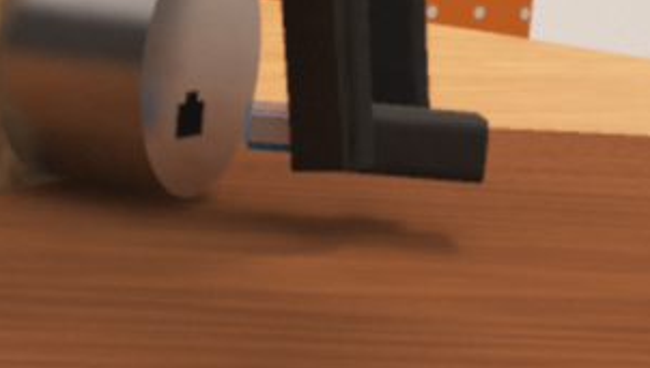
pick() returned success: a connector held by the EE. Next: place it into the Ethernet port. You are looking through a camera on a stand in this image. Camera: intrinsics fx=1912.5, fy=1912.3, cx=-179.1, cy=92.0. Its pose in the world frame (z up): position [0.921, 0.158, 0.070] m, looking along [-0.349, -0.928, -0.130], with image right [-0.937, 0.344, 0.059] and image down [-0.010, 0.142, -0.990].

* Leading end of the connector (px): (246, 128)
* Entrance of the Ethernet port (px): (190, 119)
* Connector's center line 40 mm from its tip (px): (453, 145)
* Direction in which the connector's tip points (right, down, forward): [-0.99, -0.08, 0.14]
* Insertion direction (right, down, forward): [-0.80, -0.12, 0.59]
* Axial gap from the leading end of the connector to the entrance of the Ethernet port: 12.4 mm
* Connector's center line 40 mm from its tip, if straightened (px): (444, 157)
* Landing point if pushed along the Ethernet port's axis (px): (189, 120)
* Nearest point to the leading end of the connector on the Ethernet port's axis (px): (246, 127)
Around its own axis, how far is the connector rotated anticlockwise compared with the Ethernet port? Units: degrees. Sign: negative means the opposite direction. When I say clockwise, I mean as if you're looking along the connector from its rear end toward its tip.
0
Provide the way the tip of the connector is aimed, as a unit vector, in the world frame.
[0.88, -0.48, 0.00]
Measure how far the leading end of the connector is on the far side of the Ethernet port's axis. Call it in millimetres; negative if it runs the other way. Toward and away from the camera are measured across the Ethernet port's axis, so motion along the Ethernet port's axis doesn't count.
-0.1
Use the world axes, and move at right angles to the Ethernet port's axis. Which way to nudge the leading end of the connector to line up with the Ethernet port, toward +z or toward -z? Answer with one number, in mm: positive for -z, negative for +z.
-0.1
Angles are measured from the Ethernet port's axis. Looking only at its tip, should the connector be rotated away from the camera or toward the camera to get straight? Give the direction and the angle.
Away from the camera, 28°
